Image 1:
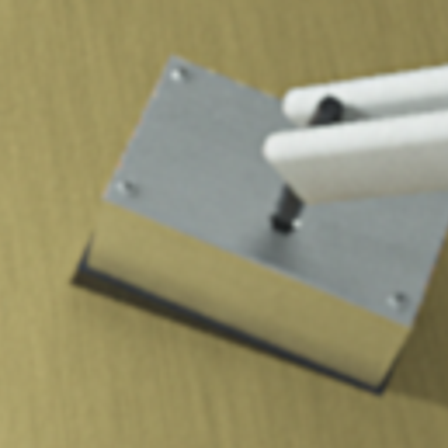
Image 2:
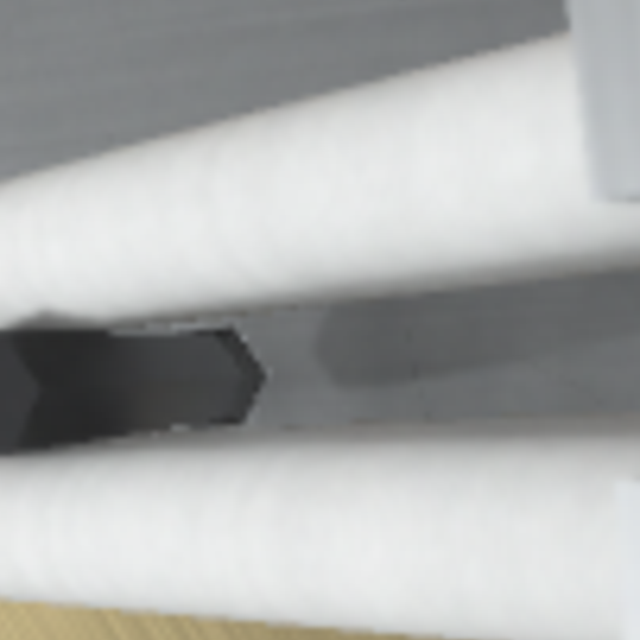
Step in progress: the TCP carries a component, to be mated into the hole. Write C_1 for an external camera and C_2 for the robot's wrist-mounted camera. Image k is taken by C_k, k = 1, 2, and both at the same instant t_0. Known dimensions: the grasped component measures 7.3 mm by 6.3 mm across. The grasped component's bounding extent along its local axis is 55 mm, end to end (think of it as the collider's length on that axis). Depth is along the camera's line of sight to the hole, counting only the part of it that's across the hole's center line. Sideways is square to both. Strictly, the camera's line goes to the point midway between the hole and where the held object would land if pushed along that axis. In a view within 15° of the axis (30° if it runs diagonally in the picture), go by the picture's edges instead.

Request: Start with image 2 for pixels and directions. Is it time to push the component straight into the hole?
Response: Yes. It's lined up and straight, so push it straight in.
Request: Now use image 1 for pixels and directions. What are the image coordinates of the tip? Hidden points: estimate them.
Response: (287, 211)
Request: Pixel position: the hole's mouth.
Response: (283, 221)
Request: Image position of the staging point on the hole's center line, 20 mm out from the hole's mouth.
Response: (298, 185)
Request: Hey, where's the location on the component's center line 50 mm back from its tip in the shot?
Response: (327, 114)
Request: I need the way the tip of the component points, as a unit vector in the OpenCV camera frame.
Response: [-0.09, 0.47, 0.88]
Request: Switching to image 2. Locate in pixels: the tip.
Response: (195, 379)
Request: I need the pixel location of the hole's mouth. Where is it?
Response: (211, 378)
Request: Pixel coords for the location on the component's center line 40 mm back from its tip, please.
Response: (48, 389)
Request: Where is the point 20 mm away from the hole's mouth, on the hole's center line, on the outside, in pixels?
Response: (153, 383)
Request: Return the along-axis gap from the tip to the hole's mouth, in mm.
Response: 5.6 mm
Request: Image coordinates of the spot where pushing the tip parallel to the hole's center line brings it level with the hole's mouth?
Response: (210, 378)
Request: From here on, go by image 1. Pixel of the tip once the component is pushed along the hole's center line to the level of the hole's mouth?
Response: (283, 221)
